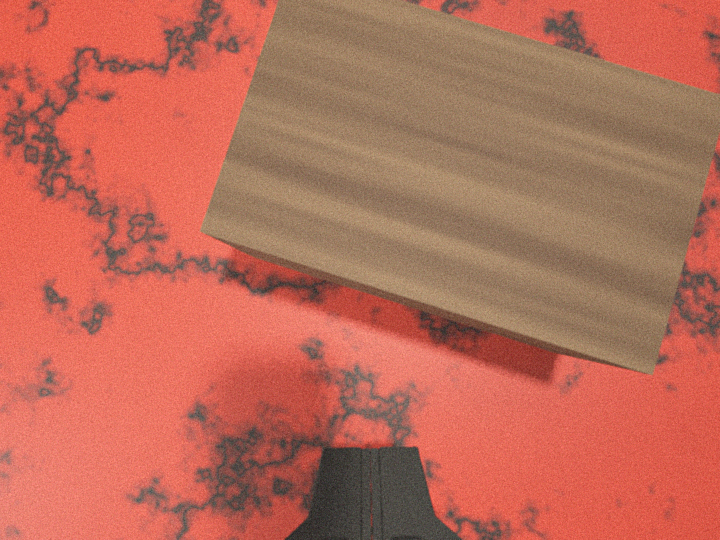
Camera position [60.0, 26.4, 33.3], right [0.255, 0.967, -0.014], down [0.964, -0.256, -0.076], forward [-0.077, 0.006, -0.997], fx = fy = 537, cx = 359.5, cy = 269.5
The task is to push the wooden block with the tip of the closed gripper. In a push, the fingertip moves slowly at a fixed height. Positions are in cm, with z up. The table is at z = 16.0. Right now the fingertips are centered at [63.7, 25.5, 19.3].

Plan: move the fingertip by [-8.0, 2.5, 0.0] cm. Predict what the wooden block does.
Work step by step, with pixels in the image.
The push goes from [370, 461] to [383, 138].
In the image, it goes mostly up.
The center of mass is at [445, 193]. Projected to the push's height, it's at [448, 189].
The push's line passes left of the center of mass.
Pushing up, left of the center of mass, turns it clockwise.
Answer: It slides, and turns clockwise by about 20° (seen from above).
